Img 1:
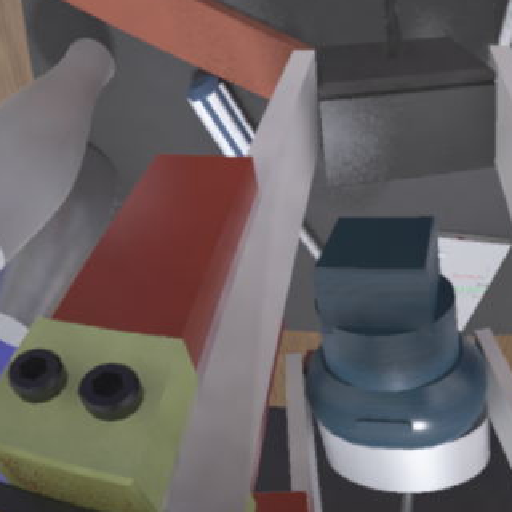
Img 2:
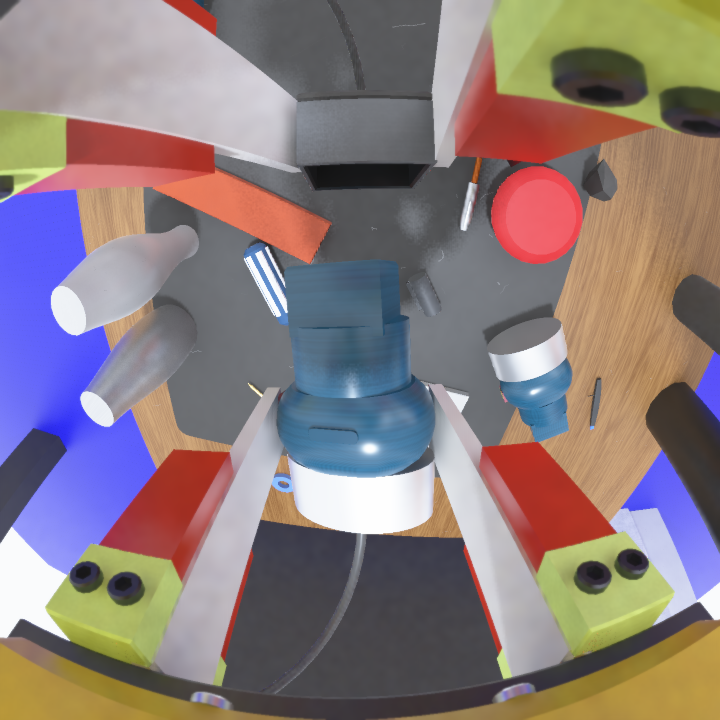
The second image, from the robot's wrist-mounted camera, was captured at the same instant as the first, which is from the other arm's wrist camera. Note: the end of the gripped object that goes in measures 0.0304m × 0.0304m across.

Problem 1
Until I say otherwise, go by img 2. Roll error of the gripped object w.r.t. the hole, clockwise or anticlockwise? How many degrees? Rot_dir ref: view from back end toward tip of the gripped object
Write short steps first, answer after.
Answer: Across its tip, its midline runs from (306, 266) to (387, 260)
Matched to the hole, that would run from (302, 266) to (388, 260)
So it's rolled about 17° anticlockwise
So: anticlockwise, 17°

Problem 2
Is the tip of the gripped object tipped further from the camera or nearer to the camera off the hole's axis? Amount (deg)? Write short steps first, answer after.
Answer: If it were straight, the gripped object would be seen about 90° from end-on
It's seen about 88° from end-on
Its back end leans 90 - 88 = 2° nearer to the camera, so its tip points further from the camera
So: further, 2°

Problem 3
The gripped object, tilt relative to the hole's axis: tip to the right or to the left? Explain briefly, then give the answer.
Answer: Tip at (345, 263)
50 mm back along its center line: (354, 404)
If it were straight, that would be at (350, 403)
The difference has a component of 4.0 px to the right
At about 2.76 px/mm, that's 4.0 / 2.76 = 1.4 mm
Its back end leans asin(1.4 / 50) = 2° that way, so its tip points to the left
So: left

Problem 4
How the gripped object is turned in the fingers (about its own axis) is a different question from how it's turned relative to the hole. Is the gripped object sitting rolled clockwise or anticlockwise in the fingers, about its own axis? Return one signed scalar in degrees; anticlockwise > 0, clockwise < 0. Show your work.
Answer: Across its tip, its midline runs from (306, 266) to (387, 260)
Square in the fingers, that would run from (302, 266) to (388, 260)
So it's rolled about 17° anticlockwise
So: 17
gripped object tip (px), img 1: (377, 240)
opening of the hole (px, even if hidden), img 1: (400, 146)
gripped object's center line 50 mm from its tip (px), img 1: (394, 371)
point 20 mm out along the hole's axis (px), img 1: (404, 214)
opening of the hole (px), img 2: (365, 177)
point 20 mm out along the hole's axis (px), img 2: (367, 236)
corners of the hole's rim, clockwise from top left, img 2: (306, 166), (427, 164), (409, 188), (317, 190)
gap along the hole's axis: 28.7 mm
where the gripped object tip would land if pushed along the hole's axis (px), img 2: (342, 180)
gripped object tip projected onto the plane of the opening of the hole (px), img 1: (370, 146)
